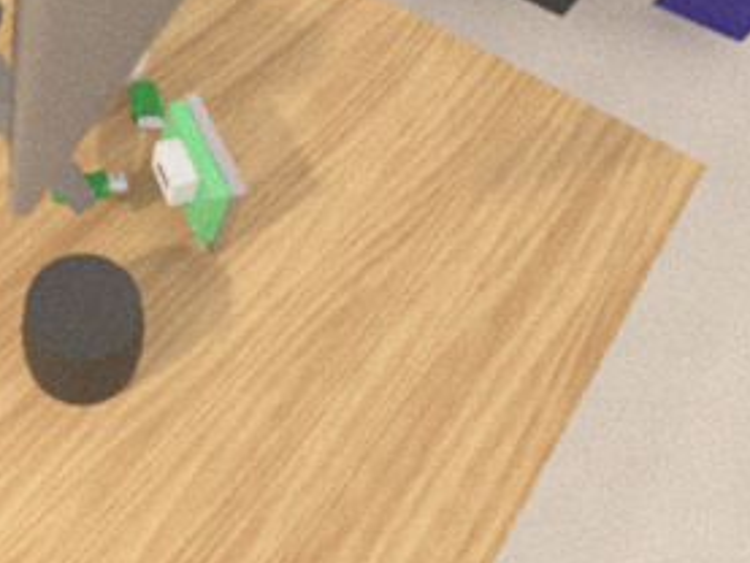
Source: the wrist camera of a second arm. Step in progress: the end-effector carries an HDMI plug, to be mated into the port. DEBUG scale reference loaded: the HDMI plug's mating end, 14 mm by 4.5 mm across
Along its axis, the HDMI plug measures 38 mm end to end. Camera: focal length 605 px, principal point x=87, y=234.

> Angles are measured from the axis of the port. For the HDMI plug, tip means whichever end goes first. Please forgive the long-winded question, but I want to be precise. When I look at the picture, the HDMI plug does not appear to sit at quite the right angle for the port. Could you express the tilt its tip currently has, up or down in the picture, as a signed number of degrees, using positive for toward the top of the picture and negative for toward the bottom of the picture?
-4°

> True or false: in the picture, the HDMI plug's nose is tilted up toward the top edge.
False

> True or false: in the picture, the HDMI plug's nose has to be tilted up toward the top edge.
True

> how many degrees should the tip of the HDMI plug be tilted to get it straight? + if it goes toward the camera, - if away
-11°
